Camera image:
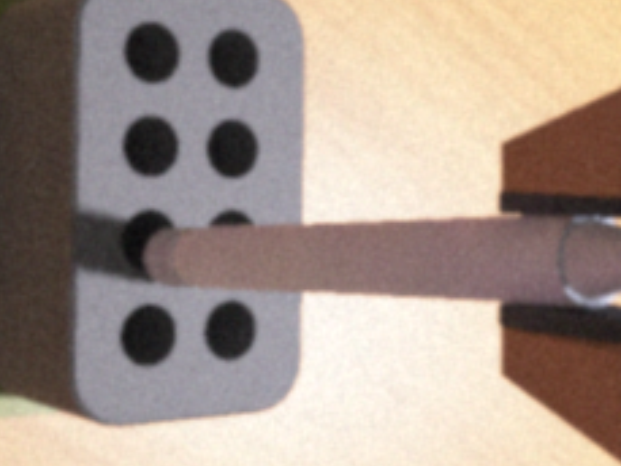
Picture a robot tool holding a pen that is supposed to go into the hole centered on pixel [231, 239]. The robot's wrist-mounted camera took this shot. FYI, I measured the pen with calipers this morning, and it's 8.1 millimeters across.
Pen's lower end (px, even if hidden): x=169, y=257
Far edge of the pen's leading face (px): x=189, y=258
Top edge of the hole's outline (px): x=234, y=209
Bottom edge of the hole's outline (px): x=229, y=269
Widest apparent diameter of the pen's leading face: 44 px
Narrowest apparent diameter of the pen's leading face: 40 px
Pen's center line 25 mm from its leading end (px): x=251, y=257
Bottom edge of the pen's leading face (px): x=167, y=279
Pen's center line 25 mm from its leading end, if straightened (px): x=263, y=265
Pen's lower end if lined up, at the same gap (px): x=237, y=239
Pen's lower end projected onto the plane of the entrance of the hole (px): x=163, y=256
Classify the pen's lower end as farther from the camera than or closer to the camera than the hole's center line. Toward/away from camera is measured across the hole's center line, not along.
Closer
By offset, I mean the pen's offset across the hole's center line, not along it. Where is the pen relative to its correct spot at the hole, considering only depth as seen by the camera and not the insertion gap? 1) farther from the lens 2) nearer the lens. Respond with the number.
2
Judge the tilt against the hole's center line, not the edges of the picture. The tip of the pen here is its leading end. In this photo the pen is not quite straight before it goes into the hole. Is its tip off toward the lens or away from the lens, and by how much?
Away from the lens, 4.0°
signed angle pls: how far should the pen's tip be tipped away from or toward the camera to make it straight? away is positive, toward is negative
-4.0°
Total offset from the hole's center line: 11.3 mm
